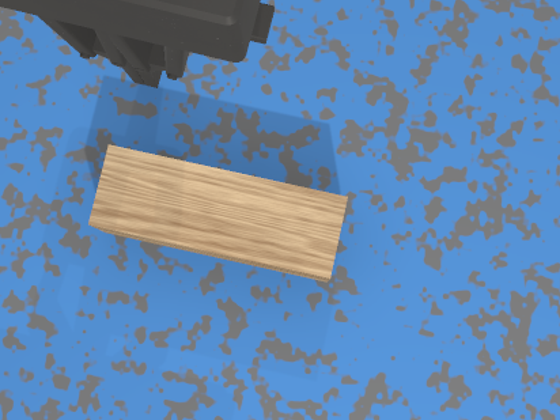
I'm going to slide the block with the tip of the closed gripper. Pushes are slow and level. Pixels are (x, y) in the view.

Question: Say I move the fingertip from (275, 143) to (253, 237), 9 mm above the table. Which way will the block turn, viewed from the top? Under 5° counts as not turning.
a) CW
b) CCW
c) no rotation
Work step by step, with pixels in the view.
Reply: In the view, it goes mostly down.
The center of mass is at (221, 215).
The push's line passes right of the center of mass.
Pushing down, right of the center of mass, turns it clockwise.
Answer: a
